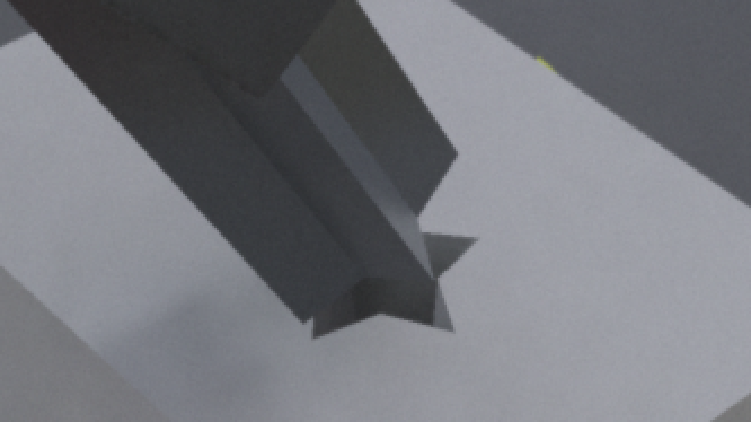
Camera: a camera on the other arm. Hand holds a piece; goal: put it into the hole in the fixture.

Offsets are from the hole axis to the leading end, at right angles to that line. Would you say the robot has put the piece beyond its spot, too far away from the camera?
No

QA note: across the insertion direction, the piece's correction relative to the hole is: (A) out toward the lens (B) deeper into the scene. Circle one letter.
B

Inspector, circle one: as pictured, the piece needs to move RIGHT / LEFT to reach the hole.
Right

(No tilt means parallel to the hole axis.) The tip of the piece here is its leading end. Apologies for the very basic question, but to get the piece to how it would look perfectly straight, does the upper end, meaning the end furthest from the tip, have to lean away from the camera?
Yes

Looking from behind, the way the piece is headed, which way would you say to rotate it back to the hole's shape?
Counterclockwise.

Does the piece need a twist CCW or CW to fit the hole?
It needs a 2° twist CCW.

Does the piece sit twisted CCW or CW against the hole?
It sits twisted 2° CW.

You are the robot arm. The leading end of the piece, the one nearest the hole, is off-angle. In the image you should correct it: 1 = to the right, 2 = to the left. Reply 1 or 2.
2

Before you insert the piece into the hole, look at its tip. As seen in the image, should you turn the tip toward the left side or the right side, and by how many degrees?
The left side, 25 degrees
